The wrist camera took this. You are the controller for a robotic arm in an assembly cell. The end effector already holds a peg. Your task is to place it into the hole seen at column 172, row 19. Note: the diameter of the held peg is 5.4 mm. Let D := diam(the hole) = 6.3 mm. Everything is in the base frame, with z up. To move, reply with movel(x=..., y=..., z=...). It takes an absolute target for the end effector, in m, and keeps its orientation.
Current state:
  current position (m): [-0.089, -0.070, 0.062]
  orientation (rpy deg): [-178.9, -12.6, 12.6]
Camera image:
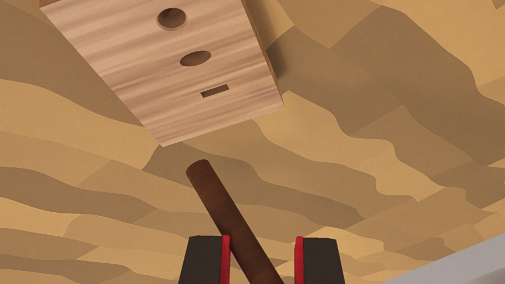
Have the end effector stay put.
movel(x=-0.089, y=-0.070, z=0.062)
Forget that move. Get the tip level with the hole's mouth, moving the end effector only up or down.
movel(x=-0.089, y=-0.070, z=0.029)
